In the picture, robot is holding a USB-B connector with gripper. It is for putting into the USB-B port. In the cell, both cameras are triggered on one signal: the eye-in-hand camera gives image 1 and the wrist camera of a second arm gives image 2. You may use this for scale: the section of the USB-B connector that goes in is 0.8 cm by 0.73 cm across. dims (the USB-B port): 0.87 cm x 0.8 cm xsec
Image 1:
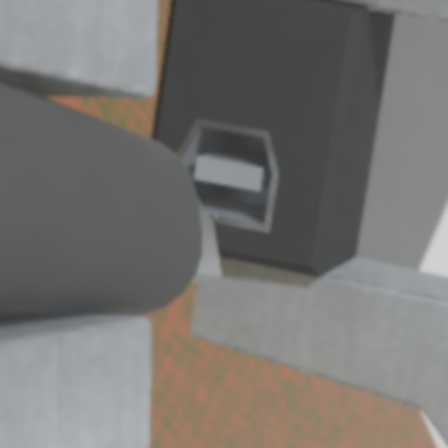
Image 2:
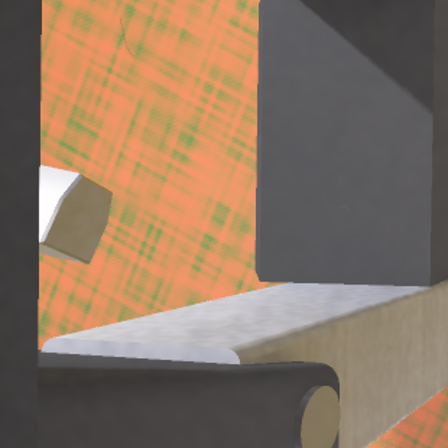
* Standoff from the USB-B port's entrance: 20.7 mm
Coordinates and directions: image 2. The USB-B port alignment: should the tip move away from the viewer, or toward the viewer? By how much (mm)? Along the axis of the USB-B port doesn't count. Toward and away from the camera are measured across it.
2.1 mm away
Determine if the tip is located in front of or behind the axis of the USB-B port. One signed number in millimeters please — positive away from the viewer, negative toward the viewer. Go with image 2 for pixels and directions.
-2.1
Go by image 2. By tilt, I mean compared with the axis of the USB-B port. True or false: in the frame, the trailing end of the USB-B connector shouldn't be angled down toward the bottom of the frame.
False
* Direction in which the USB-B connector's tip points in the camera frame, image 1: [0.12, 0.07, 0.99]
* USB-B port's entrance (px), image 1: (225, 174)
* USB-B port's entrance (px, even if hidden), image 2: (304, 185)
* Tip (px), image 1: (167, 241)
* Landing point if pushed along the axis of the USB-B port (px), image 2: (292, 223)
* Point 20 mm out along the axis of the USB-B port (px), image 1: (149, 191)
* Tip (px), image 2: (83, 218)
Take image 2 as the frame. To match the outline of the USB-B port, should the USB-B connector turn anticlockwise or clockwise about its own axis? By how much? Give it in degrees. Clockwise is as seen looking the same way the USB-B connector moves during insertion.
21° clockwise
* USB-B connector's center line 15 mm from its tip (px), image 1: (96, 226)
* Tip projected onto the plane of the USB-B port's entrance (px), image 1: (243, 215)
